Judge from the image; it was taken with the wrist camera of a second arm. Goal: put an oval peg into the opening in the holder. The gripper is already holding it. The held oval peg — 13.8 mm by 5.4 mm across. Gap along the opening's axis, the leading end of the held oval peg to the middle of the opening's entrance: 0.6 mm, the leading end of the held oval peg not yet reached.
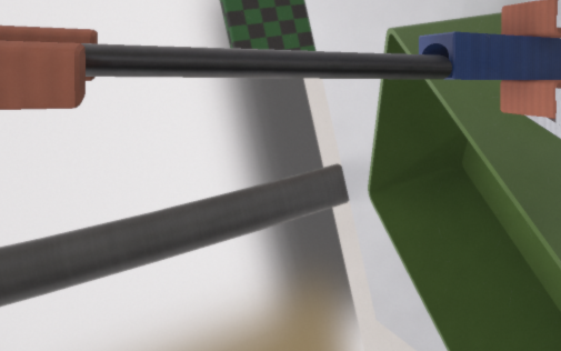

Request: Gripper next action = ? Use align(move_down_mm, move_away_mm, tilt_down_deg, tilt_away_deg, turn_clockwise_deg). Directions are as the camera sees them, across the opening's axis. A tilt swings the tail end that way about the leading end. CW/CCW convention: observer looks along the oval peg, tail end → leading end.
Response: align(-2.5, 3.8, 0, -3, -1)
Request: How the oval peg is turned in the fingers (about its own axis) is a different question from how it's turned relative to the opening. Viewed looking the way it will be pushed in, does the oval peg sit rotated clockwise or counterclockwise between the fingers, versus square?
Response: counterclockwise
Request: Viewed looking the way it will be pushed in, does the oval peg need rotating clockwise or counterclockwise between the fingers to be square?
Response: clockwise
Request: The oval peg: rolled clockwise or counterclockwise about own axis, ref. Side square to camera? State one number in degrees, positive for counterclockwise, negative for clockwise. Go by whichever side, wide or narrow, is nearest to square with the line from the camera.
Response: -0.7
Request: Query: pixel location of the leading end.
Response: (439, 67)
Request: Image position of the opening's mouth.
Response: (434, 56)
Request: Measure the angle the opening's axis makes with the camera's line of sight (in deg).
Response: 64.8 degrees
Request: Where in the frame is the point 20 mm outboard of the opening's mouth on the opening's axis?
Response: (346, 53)
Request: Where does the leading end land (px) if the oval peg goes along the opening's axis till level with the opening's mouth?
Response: (441, 67)
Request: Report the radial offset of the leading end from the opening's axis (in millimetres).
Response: 4.6 mm
